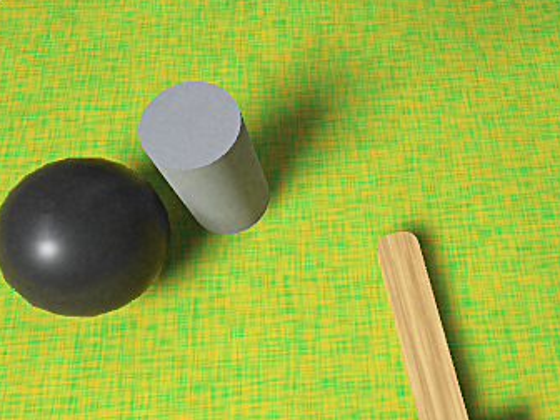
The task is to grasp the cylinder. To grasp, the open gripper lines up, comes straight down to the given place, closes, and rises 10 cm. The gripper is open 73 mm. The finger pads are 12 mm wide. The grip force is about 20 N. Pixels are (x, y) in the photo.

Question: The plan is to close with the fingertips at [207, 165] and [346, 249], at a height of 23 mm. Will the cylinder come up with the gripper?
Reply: No
